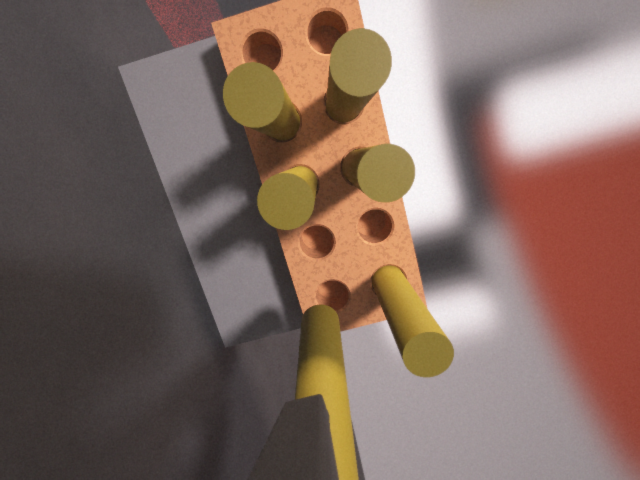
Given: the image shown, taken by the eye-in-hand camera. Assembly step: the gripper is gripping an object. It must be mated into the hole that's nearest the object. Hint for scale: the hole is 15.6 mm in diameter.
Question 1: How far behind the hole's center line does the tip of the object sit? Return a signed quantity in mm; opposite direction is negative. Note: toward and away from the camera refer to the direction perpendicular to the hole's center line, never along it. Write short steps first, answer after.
Tip at [320, 321], hole at [332, 296]
Gap along the axis ≈ 25.6 mm
Pushed straight in, it lands at [320, 296]
Its miss has a component of 0.4 px toward the viewer
Scale that way ≈ 1.97 px/mm
Offset = 0.4 / 1.97 = 0.2 mm
=> -0.2
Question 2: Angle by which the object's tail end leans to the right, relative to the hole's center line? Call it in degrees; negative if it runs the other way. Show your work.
Tip at [320, 321]
30 mm back along its center line: [321, 369]
If it were straight, that would be at [319, 365]
The difference has a component of 1.0 px to the right
At about 3.15 px/mm, that's 1.0 / 3.15 = 0.3 mm
Its tail end leans asin(0.3 / 30) = 1° that way, so its tip points to the left
=> 1
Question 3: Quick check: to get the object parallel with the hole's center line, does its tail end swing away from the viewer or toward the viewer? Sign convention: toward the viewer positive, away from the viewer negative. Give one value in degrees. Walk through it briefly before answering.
Tip at [320, 321]
30 mm back along its center line: [321, 369]
If it were straight, that would be at [319, 365]
The difference has a component of 4.4 px away from the viewer
At about 2.79 px/mm, that's 4.4 / 2.79 = 1.6 mm
Its tail end leans asin(1.6 / 30) = 3° that way, so its tip points toward the viewer
=> 3
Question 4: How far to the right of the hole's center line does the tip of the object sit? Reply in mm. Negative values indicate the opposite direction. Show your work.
Tip at [320, 321], hole at [332, 296]
Gap along the axis ≈ 25.6 mm
Pushed straight in, it lands at [320, 296]
Its miss has a component of 12.0 px to the left
Scale that way ≈ 2.11 px/mm
Offset = 12.0 / 2.11 = 5.7 mm
=> -5.7
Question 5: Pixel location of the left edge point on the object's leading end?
[301, 322]
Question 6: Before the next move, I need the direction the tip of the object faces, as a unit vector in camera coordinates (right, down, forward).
[-0.01, -0.28, 0.96]
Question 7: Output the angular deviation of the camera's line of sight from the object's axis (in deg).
30
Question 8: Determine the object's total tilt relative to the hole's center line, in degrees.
3
